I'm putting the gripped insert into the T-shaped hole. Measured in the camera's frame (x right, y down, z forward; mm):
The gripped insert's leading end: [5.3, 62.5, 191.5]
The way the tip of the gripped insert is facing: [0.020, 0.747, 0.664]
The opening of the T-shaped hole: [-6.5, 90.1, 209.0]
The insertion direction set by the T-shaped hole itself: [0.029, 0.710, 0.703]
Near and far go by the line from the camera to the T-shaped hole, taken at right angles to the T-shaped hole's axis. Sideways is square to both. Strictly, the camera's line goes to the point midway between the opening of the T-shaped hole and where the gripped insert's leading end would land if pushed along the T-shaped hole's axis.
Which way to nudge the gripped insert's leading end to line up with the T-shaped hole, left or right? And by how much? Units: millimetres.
13.2 mm left

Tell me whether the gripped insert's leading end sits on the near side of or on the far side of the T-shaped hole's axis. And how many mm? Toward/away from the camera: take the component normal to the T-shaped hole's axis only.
6.1 mm to the far side

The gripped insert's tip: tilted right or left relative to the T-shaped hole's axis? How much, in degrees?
1° left
